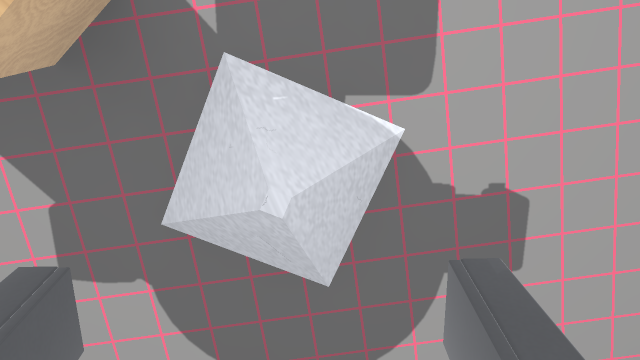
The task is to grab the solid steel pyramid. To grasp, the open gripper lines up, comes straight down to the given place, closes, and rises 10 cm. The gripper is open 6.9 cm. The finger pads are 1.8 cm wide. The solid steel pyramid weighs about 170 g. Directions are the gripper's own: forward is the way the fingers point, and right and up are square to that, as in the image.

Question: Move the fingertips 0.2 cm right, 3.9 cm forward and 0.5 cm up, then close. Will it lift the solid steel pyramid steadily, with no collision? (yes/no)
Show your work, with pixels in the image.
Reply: Open fingertips: (145, 208) and (418, 203)
Their height above the table: 1.7 cm
Way in: clear.
The fingers overlap it by 0.4 cm from their tips.
They meet a corner or a slope.
That's too steep for friction to hold.
Answer: no
